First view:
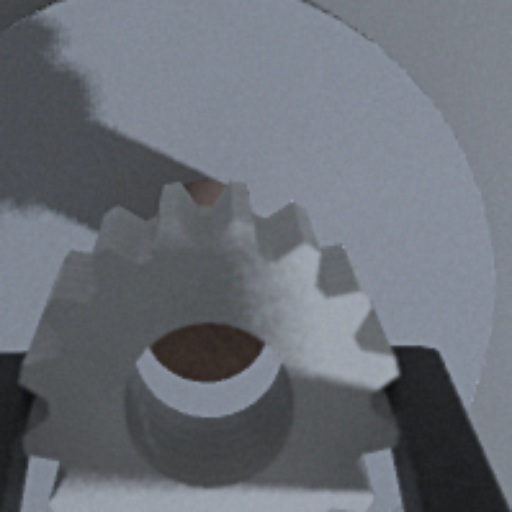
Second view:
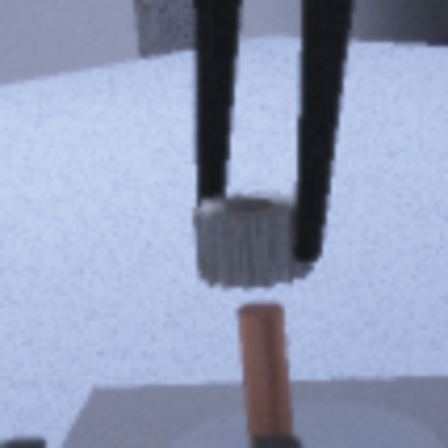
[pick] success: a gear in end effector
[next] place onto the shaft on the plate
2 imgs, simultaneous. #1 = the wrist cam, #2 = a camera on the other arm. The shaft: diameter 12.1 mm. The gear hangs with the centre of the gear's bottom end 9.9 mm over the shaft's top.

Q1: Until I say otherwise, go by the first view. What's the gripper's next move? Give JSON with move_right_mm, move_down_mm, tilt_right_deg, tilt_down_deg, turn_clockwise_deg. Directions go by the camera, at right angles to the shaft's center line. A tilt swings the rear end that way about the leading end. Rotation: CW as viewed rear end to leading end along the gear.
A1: {"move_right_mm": -0.2, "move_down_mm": 0.4, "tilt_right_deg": 0, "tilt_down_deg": 0, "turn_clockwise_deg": 0}
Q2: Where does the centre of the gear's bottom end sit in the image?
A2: (208, 344)
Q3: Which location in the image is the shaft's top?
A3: (206, 320)
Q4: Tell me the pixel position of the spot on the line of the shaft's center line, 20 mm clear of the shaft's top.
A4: (207, 382)
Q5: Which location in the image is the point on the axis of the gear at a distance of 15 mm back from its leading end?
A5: (209, 395)
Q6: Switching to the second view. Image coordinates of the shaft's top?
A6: (260, 308)
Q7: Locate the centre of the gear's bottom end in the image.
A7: (255, 272)
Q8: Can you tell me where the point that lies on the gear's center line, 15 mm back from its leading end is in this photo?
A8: (250, 215)
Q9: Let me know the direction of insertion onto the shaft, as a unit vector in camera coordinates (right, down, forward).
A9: [0.11, 0.97, 0.23]
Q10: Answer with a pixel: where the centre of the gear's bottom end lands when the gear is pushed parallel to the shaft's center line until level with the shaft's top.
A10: (258, 309)
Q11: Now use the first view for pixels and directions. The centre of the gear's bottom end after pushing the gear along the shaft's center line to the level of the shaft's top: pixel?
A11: (208, 316)
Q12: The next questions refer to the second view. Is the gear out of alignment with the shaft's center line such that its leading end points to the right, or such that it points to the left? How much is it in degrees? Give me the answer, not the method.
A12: 0°
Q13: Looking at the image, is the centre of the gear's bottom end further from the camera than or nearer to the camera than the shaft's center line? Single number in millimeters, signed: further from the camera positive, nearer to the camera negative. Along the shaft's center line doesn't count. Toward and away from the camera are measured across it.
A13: 0
